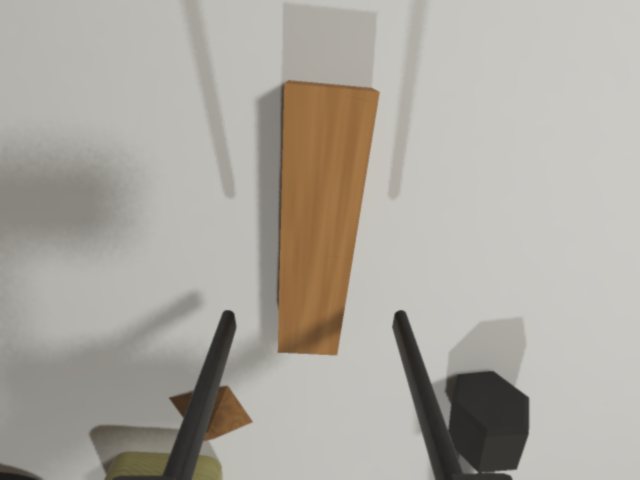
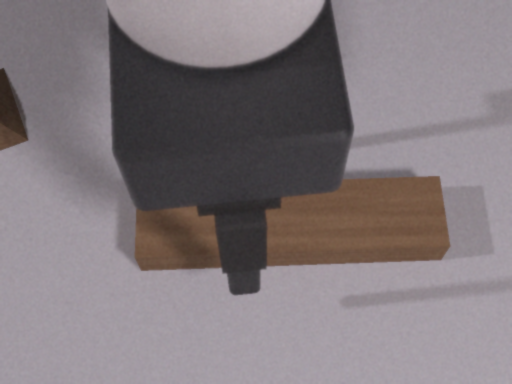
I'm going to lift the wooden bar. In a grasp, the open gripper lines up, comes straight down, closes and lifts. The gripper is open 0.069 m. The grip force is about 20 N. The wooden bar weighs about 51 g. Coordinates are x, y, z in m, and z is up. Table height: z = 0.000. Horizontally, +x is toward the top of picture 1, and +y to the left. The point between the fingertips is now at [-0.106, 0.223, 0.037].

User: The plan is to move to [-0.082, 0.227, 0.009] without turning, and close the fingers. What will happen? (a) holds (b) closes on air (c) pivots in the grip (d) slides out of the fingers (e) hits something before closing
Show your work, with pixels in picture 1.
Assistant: Open fingertips: [234, 240] and [377, 241]
Their height above the table: 0.009 m
Way in: clear.
The fingers overlap it by 0.010 m from their tips.
Width at the pads: 0.033 m
Once gripped, the pads press on it head-on.
Weight: about 51 g
Center of mass: [317, 241], 0.001 m horizontally from the middle of where it's gripped
The pads can hold that.
Answer: a

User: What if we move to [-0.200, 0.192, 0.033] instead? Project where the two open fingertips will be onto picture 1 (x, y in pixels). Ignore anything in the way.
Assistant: [309, 430] and [424, 429]

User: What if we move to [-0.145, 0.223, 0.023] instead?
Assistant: [251, 353] and [379, 353]

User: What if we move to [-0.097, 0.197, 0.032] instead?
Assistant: [293, 295] and [448, 295]

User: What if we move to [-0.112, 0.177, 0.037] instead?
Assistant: [339, 327] and [491, 327]
